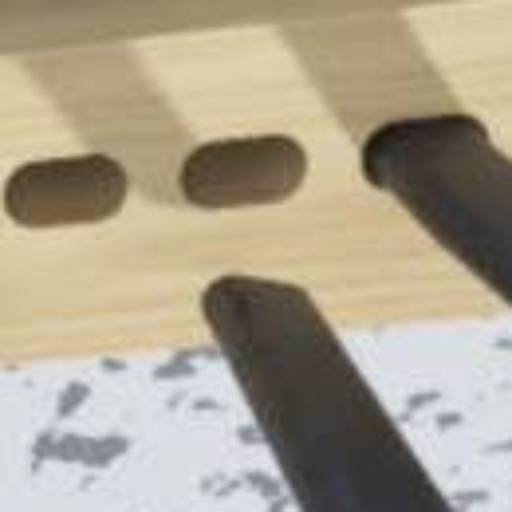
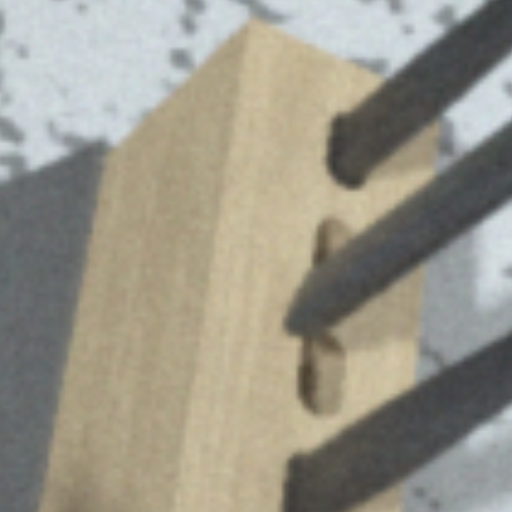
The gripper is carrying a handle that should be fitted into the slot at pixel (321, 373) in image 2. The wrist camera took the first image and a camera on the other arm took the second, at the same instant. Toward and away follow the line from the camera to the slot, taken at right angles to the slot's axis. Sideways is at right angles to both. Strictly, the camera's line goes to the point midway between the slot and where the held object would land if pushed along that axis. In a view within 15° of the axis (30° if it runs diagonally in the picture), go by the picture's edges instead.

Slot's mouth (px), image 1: (243, 172)
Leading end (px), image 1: (248, 291)
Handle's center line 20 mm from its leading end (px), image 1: (292, 368)
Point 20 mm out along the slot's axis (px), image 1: (285, 235)
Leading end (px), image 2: (297, 316)
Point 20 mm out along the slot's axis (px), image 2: (410, 311)
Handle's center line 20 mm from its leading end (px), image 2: (388, 249)
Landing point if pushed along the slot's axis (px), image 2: (262, 342)
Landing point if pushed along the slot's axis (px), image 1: (232, 263)

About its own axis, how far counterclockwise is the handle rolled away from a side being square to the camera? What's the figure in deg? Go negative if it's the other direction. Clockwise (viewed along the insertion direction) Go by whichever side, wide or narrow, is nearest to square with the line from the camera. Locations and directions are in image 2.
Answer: 23

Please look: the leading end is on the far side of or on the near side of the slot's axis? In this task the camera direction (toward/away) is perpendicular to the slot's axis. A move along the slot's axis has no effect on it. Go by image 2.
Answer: Near side

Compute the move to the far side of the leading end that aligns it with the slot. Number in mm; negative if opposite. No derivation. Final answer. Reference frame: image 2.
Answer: 4.9

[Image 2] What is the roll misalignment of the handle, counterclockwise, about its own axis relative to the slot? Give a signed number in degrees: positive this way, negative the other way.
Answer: -15

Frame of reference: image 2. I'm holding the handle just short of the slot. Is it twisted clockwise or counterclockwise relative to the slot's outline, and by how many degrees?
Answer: Clockwise, 15 degrees.

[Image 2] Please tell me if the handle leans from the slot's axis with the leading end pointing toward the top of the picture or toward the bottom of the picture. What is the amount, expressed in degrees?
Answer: 0°
